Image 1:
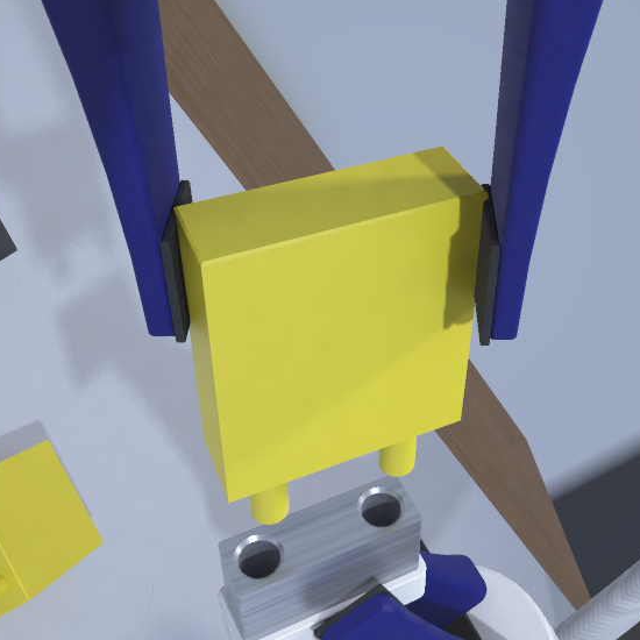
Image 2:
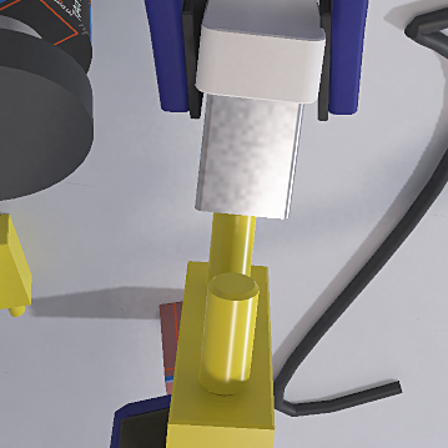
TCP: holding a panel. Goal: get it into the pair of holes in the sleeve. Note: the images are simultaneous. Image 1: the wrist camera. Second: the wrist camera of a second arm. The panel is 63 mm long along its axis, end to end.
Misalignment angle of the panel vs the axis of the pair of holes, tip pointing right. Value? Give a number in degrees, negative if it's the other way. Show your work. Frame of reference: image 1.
Tip at [334, 486]
50 mm back along its center line: [334, 272]
If it were straight, that would be at [328, 270]
The difference has a component of 5.7 px right
At about 6.87 px/mm, that's 5.7 / 6.87 = 0.8 mm
Its tail end leans asin(0.8 / 50) = 1° that way, so its tip points left
=> -1
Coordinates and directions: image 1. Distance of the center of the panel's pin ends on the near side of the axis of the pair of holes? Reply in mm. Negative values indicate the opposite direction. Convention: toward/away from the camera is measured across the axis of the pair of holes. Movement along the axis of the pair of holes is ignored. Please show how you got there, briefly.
Image 1: tip at [334, 486], pair of holes at [321, 531]
Image 2: tip at [235, 239], pair of holes at [244, 157]
Let g be the gap along the axis, d the offset away from image 1's camera, and s the offset to the right in image 1
s ≈ 2.7 mm
In image 1 it looks 7.4 mm out along the axis: 0.57 g + 0.82 d - 0.01 s = 7.4
In image 2 it looks 11.6 mm out along the axis: 0.92 g + 0.15 d + 0.36 s = 11.6
Solving: g = 11.4 mm, d = 1.2 mm
=> -1.2
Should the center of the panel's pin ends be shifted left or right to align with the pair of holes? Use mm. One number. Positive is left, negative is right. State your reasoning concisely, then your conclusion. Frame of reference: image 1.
Tip at [334, 486], pair of holes at [321, 531]
Gap along the axis ≈ 11.4 mm
Pushed straight in, it lands at [336, 524]
Its miss has a component of 14.6 px right
Scale that way ≈ 5.41 px/mm
Offset = 14.6 / 5.41 = 2.7 mm
=> 2.7
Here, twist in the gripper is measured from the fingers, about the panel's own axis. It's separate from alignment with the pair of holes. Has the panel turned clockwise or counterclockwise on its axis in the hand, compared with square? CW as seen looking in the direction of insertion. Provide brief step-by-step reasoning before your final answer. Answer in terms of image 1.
Across its tip, its midline runs from [252, 516] to [412, 458]
Square in the fingers, that would run from [248, 484] to [420, 487]
So it's rolled about 25° counterclockwise
=> Counterclockwise
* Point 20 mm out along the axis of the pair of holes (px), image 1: [318, 461]
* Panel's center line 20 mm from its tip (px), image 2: [222, 363]
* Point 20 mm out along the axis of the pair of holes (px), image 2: [229, 282]
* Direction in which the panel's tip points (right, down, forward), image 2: [0.11, -0.97, -0.22]
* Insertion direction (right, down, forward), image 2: [0.13, -0.96, -0.23]
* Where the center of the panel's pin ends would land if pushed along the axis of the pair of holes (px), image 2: [243, 165]
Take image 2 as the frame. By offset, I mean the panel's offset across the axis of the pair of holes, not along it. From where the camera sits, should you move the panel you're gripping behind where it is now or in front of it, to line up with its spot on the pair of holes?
Behind
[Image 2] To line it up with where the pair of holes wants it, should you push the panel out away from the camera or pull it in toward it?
Push out
